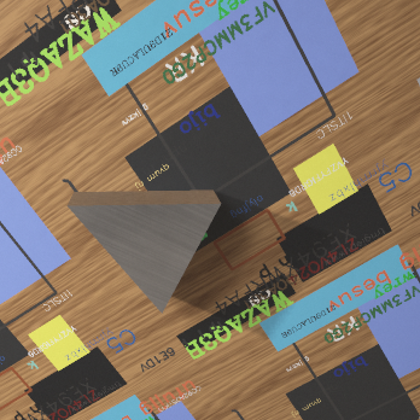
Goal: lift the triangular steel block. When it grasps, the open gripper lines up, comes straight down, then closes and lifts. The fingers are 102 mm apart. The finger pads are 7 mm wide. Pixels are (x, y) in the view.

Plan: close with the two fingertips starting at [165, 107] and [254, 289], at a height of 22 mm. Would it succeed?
No.
